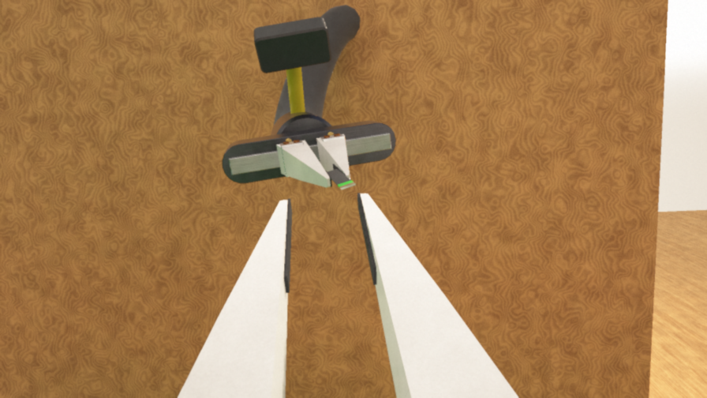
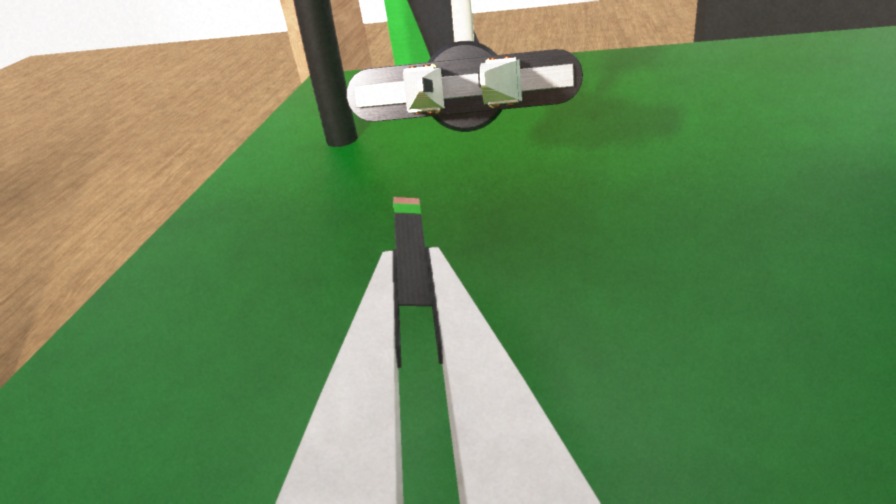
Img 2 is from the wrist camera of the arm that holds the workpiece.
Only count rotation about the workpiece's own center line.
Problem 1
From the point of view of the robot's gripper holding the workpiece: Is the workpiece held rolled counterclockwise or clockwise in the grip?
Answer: Clockwise

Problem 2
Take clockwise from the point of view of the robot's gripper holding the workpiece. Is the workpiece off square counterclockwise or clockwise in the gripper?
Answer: Clockwise

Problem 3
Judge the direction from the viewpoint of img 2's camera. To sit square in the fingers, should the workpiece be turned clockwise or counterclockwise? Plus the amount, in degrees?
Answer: 8° counterclockwise

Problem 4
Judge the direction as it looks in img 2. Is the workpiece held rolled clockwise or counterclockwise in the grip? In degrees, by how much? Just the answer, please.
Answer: 8° clockwise
